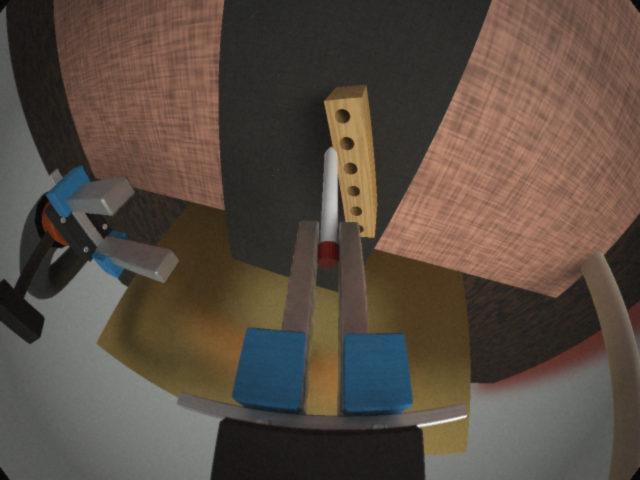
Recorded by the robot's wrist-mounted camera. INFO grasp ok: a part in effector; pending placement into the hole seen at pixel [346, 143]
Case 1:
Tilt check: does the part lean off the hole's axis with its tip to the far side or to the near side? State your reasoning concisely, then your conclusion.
If it were straight, the part would be seen about 28° from end-on
It's seen about 36° from end-on
Its rear end leans 36 - 28 = 8° to the far side, so its tip points to the near side
=> near side
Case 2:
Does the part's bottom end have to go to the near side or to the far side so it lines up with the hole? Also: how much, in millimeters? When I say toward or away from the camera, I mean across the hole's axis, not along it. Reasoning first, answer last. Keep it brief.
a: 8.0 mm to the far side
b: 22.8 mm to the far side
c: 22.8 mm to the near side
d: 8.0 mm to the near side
Tip at [331, 148], hole at [346, 143]
Gap along the axis ≈ 1.3 mm
Pushed straight in, it lands at [331, 147]
Its miss has a component of 8.9 px to the far side
Scale that way ≈ 1.11 px/mm
Offset = 8.9 / 1.11 = 8.0 mm
=> d
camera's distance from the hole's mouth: 19.5 cm
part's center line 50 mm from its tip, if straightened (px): [316, 181]
